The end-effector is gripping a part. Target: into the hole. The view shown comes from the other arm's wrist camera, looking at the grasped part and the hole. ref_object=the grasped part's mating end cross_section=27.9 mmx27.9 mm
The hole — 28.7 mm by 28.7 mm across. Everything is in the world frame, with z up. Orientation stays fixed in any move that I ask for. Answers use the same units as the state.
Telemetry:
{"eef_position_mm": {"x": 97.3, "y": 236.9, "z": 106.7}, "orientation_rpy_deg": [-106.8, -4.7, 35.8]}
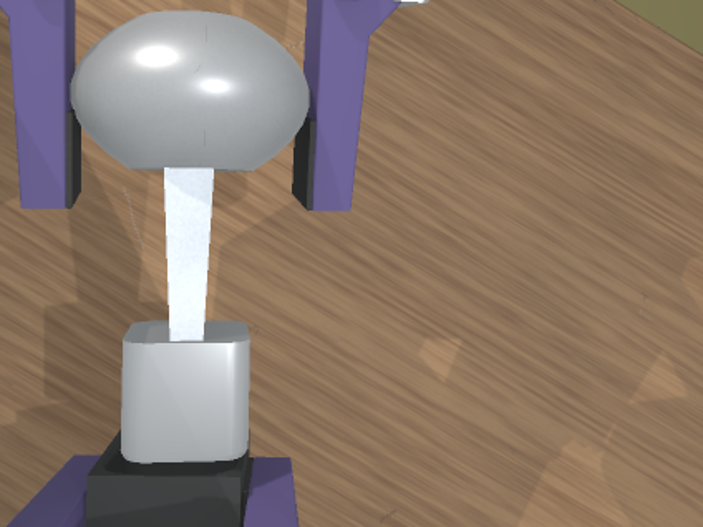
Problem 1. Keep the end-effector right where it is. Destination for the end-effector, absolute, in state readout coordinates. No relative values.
{"x": 97.3, "y": 236.9, "z": 106.7}
